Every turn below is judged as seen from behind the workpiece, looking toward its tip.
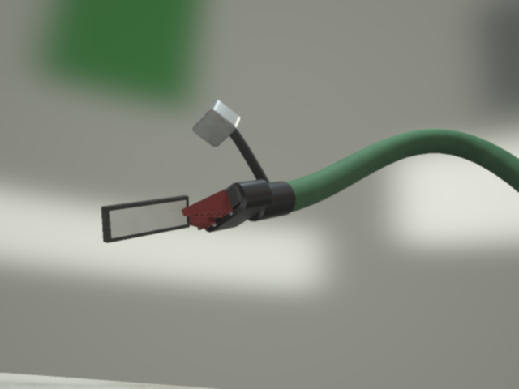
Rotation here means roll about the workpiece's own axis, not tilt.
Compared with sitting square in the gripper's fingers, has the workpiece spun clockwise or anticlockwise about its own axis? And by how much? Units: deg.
Anticlockwise, 30°
